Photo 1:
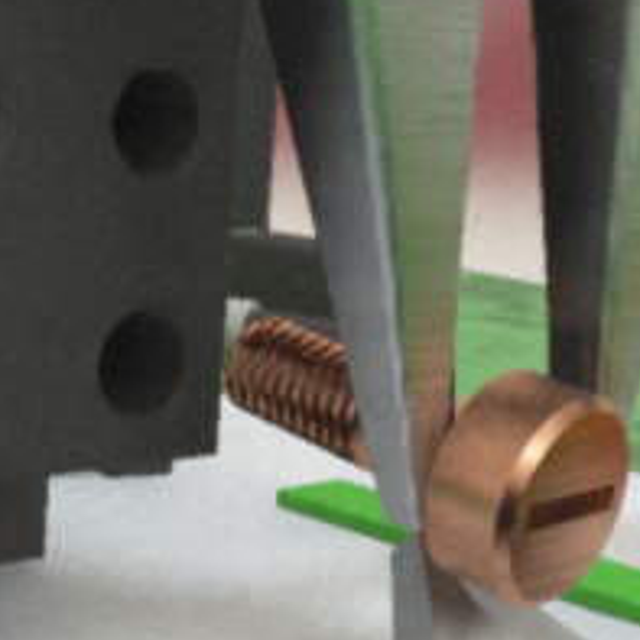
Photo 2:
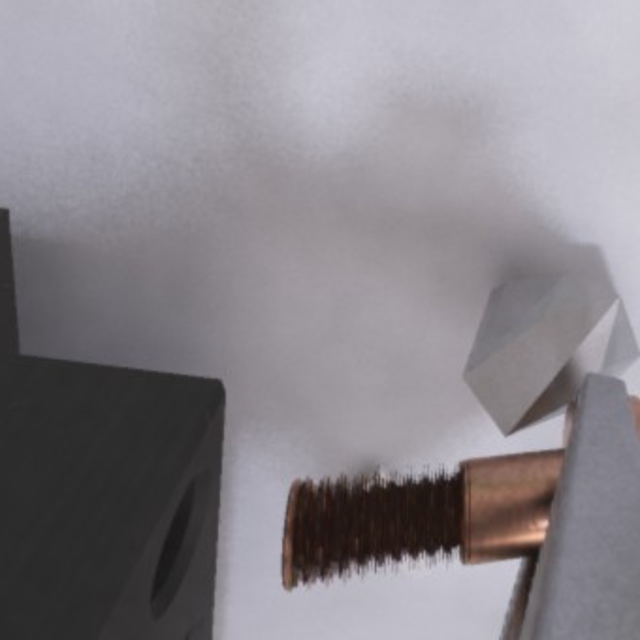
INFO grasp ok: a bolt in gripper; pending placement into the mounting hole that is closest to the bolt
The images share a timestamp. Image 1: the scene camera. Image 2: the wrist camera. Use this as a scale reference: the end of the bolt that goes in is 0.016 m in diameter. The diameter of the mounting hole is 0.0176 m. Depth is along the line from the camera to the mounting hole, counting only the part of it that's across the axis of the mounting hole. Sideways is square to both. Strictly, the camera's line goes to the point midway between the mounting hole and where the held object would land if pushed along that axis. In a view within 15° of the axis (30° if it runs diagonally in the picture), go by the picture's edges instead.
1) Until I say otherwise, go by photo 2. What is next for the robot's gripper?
Swing the bolt's back end 12° toward the bottom of the picture, pivoting on its tip. Shift the bolt 2.0 mm toward the bottom of the picture and 8.3 mm to the far side. Then guide it straight in.

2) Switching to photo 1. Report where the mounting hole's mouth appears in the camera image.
[149, 365]

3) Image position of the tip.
[256, 362]

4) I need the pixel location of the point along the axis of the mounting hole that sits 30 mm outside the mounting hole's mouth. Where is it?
[274, 402]

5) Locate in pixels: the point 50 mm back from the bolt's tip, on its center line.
[522, 485]

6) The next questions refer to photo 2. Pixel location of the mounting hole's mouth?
[183, 539]

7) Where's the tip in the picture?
[289, 533]

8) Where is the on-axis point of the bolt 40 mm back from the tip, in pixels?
[546, 500]

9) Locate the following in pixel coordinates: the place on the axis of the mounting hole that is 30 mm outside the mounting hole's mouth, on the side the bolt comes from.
[376, 556]

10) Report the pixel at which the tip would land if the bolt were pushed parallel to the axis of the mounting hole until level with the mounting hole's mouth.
[175, 522]

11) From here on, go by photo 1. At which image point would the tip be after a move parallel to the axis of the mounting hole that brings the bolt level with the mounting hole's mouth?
[188, 344]
